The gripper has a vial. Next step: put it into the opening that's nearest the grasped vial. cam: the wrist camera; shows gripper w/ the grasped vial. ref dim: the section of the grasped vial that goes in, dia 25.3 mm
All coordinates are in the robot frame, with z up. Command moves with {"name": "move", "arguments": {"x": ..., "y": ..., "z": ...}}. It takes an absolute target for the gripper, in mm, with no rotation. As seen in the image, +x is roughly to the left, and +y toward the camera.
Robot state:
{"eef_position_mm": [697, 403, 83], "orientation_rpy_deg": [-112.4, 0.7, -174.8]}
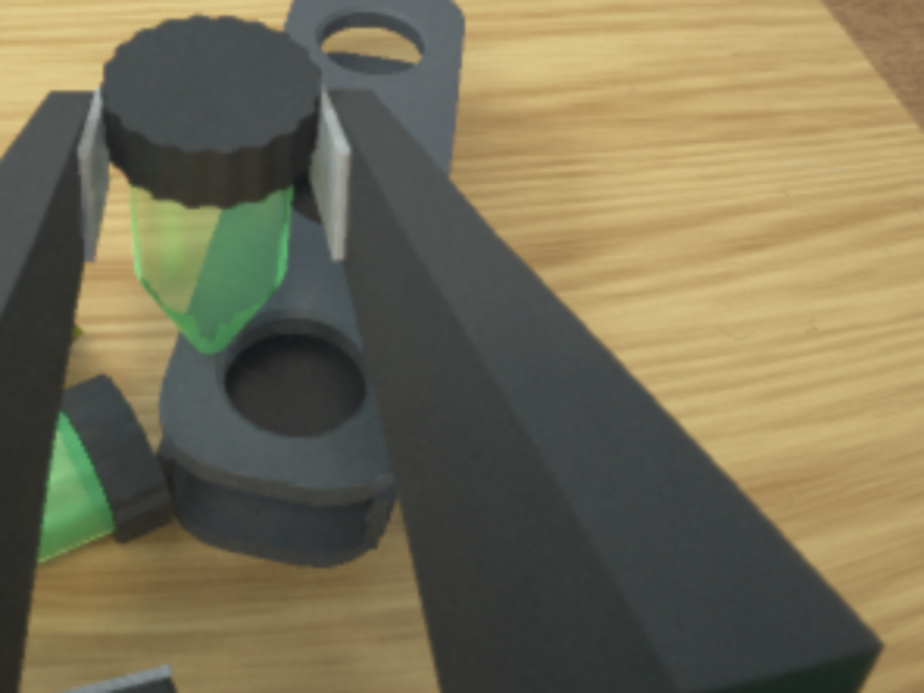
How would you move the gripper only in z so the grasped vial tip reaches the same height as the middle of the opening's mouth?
{"name": "move", "arguments": {"x": 697, "y": 403, "z": 81}}
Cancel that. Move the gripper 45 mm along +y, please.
{"name": "move", "arguments": {"x": 697, "y": 448, "z": 83}}
